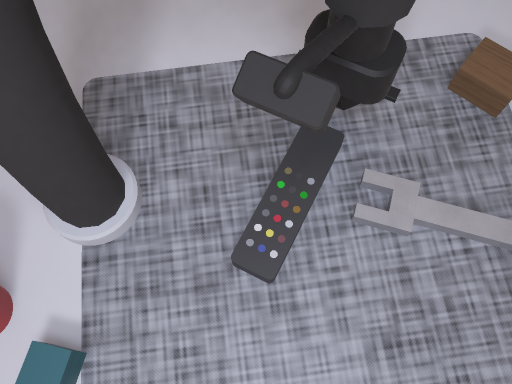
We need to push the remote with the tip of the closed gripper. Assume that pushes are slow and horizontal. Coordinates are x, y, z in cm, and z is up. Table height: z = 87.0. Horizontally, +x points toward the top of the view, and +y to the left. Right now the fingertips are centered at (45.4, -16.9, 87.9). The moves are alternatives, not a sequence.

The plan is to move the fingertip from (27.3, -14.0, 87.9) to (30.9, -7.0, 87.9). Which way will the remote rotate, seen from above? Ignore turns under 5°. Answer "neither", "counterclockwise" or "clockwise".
clockwise

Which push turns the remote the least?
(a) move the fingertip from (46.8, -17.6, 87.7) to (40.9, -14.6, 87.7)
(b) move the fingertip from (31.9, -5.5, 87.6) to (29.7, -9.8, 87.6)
(a)

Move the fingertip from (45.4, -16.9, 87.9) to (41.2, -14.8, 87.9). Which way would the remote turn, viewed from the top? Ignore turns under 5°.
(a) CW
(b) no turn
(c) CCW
b

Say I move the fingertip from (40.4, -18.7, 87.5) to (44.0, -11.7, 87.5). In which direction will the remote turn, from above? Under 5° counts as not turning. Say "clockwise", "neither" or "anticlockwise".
anticlockwise
